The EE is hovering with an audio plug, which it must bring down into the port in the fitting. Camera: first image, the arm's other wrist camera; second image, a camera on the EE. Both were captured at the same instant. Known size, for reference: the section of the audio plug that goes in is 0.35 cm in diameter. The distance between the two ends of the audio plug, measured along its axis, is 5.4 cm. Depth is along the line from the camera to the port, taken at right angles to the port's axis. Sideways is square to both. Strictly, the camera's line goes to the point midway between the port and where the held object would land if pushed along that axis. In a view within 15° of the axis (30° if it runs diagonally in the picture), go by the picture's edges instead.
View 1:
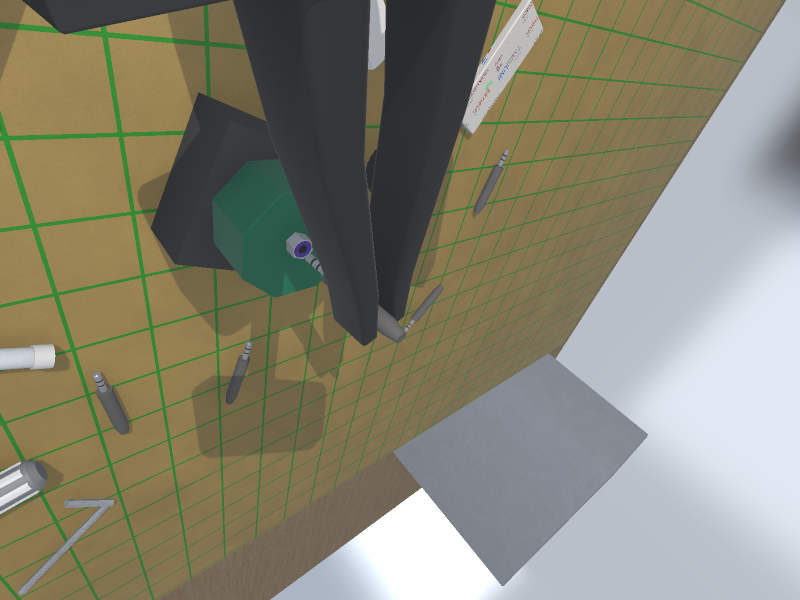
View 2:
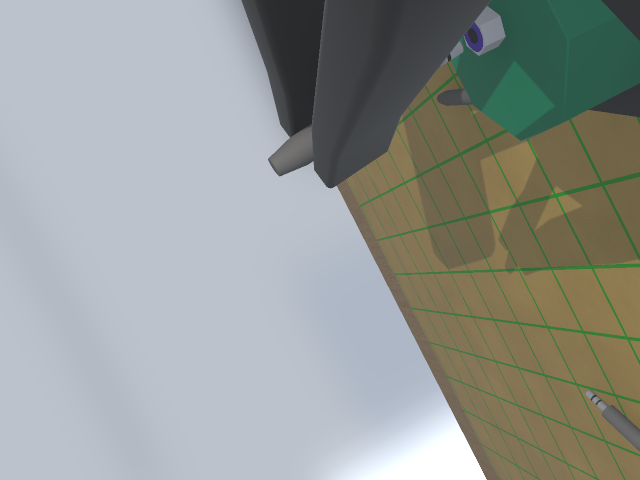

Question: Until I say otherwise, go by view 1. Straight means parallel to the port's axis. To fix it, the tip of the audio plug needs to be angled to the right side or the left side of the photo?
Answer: It needs to be angled to the right side.
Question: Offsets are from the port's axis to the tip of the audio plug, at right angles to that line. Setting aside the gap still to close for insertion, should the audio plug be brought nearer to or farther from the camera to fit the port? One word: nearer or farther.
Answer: nearer
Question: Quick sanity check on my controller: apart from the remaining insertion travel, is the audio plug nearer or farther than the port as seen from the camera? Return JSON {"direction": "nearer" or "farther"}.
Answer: {"direction": "farther"}
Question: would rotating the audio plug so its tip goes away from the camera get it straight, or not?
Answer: yes
